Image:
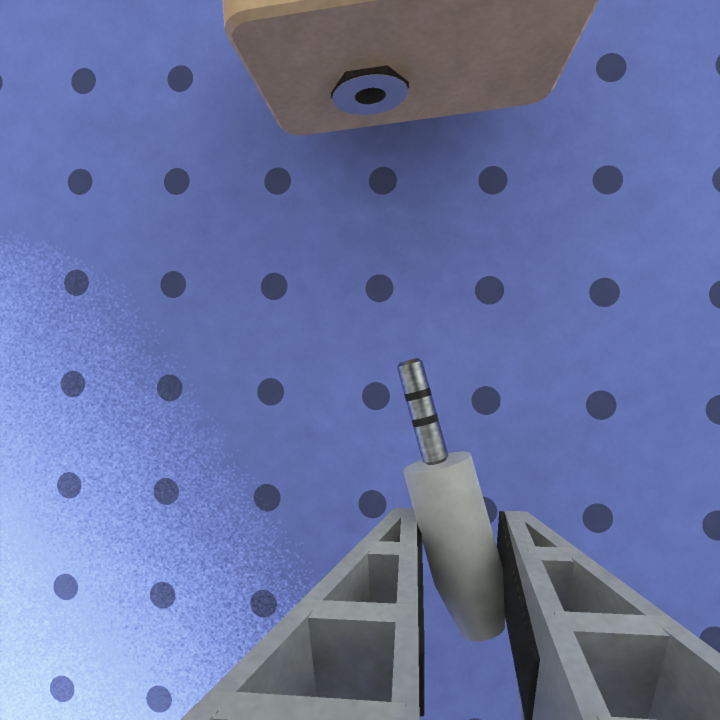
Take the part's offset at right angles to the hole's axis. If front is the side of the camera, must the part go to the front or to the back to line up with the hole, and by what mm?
To the front, 3.8 mm.
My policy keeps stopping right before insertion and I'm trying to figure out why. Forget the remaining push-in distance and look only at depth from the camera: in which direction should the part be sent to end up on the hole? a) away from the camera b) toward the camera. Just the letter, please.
b
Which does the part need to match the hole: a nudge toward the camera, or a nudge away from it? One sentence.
It needs a nudge toward the camera.
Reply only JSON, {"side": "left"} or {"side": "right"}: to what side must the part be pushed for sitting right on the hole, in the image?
{"side": "left"}
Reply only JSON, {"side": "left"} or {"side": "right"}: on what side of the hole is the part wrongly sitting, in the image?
{"side": "right"}
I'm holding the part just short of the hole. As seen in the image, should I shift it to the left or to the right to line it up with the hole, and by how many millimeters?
To the left, 1.9 mm
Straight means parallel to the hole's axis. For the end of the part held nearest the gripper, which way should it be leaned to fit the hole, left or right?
left
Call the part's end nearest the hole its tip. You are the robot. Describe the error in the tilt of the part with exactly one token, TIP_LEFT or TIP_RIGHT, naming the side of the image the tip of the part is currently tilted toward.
TIP_LEFT
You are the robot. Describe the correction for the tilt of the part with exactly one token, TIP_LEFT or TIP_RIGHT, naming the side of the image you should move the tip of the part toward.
TIP_RIGHT
